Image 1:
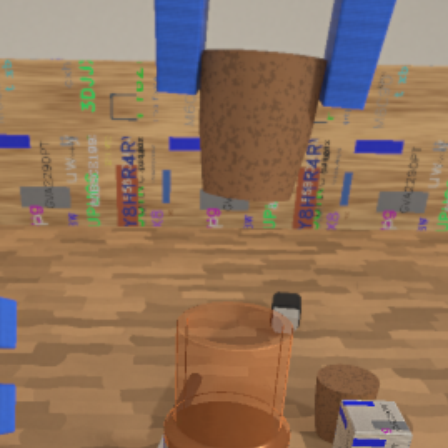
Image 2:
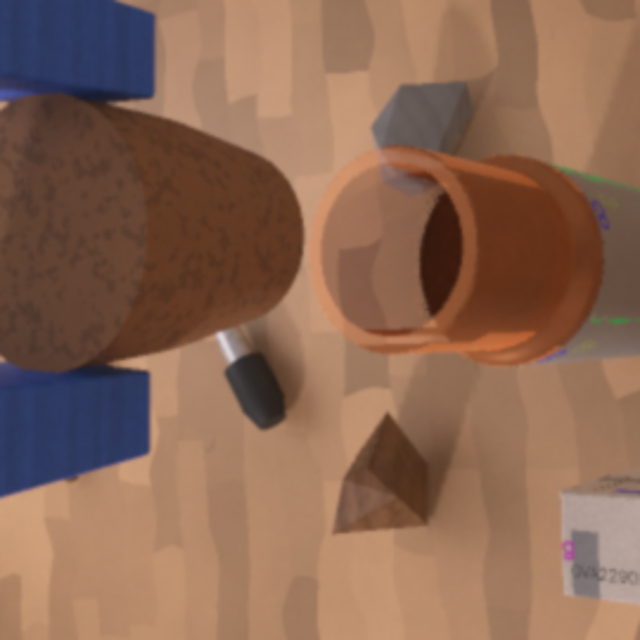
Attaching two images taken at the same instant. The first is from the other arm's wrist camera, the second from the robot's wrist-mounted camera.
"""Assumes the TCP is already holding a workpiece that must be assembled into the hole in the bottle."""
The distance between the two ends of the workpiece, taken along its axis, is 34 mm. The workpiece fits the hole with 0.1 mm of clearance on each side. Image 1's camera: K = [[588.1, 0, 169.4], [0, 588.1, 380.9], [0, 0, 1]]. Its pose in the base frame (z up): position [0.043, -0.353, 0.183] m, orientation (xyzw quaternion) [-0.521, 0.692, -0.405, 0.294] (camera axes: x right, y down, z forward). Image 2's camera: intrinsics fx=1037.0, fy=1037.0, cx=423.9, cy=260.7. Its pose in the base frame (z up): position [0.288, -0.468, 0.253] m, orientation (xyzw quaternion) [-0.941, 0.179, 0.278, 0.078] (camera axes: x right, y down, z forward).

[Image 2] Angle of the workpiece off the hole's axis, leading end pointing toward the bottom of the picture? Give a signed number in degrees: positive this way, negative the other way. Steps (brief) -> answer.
Leading end at (233, 236)
30 mm back along its center line: (66, 233)
If it were straight, that would be at (51, 219)
The difference has a component of 12.6 px toward the bottom of the picture
At about 8.65 px/mm, that's 12.6 / 8.65 = 1.5 mm
Its rear end leans asin(1.5 / 30) = 3° that way, so its leading end points toward the top of the picture
Answer: -3
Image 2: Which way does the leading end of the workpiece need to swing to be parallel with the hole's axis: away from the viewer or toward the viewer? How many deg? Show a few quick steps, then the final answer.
If it were straight, the workpiece would be seen about 44° from end-on
It's seen about 39° from end-on
Its rear end leans 44 - 39 = 5° toward the viewer, so its leading end points away from the viewer
Answer: toward, 5°
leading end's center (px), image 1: (246, 194)
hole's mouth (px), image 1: (234, 323)
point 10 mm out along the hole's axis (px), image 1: (237, 293)
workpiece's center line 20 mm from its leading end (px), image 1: (256, 115)
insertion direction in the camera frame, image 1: [-0.01, 0.87, 0.50]
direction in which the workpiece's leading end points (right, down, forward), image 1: [-0.08, 0.90, 0.43]
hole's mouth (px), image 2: (388, 249)
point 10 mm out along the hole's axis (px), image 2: (353, 245)
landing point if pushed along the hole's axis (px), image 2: (392, 251)
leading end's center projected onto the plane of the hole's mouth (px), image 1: (236, 322)
